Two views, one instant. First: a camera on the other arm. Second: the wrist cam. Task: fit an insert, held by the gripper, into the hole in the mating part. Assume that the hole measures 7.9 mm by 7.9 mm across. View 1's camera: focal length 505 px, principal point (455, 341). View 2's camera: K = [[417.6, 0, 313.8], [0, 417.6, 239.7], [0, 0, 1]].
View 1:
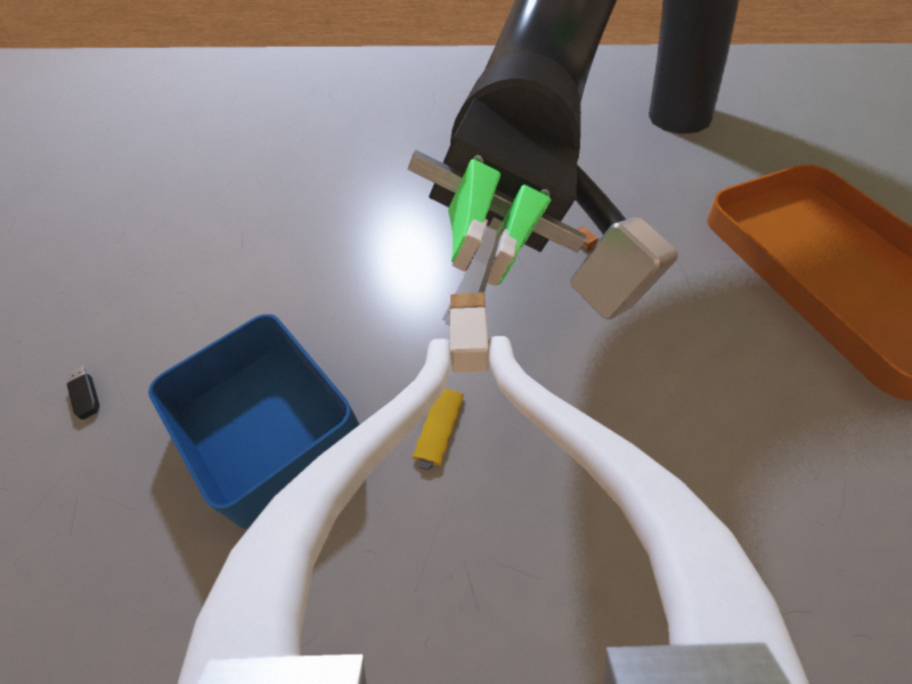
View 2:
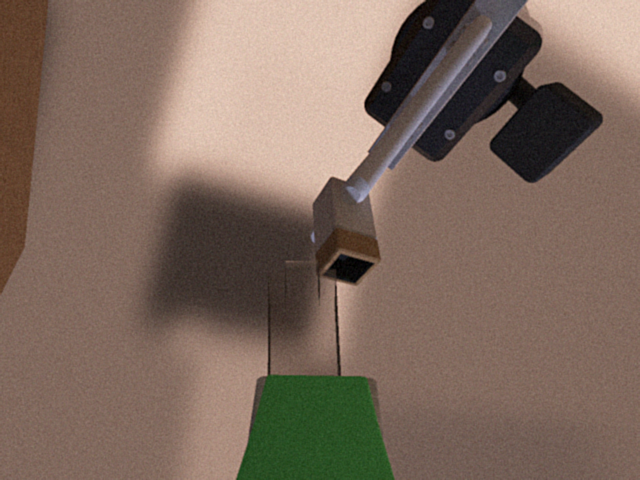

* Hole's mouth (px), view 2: (348, 269)
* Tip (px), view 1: (457, 322)
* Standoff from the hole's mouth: 1.1 mm
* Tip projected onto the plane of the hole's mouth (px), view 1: (457, 324)
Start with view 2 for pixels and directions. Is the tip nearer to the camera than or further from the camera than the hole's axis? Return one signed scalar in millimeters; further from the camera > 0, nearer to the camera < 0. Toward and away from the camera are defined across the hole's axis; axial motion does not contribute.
-1.2
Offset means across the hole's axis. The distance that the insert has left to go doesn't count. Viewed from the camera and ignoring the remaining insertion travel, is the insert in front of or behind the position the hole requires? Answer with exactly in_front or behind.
in_front
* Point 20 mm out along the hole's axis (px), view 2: (357, 352)
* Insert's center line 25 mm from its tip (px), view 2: (304, 362)
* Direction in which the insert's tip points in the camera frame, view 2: [-0.04, -0.54, 0.84]
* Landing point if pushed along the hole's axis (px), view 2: (301, 269)
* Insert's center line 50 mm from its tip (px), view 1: (487, 245)
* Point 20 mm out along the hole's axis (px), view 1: (466, 263)
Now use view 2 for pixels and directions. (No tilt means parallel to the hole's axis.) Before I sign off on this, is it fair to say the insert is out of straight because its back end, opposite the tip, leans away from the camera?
No
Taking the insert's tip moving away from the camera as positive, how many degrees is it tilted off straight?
17°
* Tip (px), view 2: (301, 273)
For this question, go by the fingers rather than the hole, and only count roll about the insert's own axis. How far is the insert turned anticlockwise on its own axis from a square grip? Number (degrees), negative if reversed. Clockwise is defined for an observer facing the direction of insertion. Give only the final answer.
0
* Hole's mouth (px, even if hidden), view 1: (468, 304)
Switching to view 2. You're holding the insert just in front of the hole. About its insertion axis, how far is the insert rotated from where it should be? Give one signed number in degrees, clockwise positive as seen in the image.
-25°
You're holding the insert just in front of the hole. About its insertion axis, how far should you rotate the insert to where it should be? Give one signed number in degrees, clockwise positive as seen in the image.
+25°
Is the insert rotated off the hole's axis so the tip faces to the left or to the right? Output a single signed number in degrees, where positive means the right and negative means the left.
-1
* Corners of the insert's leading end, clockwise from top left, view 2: (285, 260), (318, 260), (317, 285), (286, 286)
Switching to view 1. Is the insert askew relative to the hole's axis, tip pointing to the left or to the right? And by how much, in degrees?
Left, 15°
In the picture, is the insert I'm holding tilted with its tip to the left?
Yes
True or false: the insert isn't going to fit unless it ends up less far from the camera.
True
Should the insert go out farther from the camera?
No
